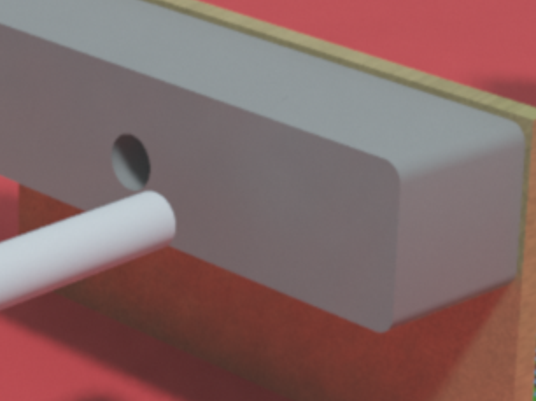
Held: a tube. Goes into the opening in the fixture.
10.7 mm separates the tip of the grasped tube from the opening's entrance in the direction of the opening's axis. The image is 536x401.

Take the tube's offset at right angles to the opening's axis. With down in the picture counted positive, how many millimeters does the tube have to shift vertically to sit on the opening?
-9.4 mm

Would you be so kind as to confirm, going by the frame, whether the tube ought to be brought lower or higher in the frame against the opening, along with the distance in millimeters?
Higher, 9.4 mm

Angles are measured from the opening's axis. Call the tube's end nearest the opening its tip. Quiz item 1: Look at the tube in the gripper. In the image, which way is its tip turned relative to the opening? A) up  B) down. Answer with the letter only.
A

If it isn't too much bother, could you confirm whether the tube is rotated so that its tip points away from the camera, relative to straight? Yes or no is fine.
Yes

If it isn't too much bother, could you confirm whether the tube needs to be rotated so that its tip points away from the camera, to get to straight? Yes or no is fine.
No

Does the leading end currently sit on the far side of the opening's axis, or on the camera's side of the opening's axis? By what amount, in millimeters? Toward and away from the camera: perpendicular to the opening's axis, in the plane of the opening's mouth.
Camera's side, 14.5 mm
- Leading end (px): (153, 220)
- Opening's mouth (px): (130, 162)
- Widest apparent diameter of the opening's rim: 58 px
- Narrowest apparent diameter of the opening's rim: 37 px
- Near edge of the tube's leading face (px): (173, 214)
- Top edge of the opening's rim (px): (122, 134)
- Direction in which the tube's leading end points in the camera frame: [0.62, -0.19, 0.76]
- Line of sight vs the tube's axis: 46 deg
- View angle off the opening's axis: 51 deg
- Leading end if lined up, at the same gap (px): (78, 176)
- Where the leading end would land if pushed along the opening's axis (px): (205, 204)
